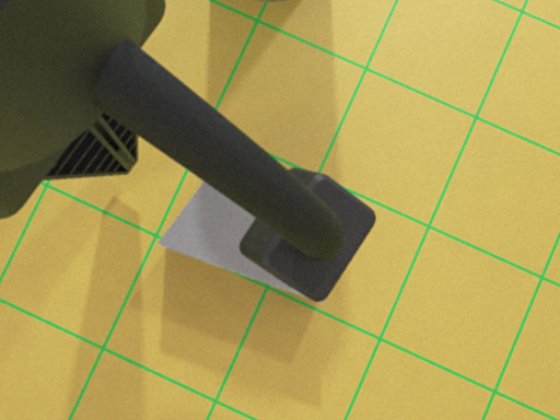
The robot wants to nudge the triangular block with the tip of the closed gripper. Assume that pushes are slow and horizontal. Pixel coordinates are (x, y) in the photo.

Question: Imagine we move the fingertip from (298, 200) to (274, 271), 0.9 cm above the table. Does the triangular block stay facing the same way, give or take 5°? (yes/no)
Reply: no
